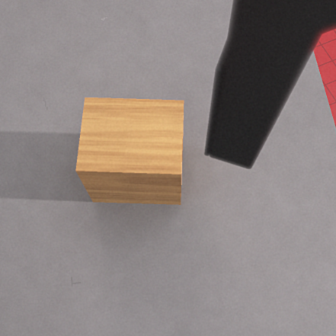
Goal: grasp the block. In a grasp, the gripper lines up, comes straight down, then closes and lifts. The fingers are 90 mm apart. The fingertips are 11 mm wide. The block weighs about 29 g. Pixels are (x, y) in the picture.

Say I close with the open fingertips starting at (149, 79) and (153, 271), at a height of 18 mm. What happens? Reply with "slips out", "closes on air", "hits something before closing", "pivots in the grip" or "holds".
holds
